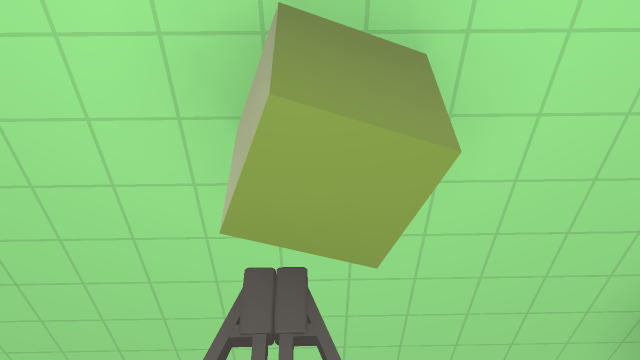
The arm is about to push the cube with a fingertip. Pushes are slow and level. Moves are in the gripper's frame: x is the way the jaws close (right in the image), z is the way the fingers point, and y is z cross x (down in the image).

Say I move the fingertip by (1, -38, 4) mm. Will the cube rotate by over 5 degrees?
Yes.
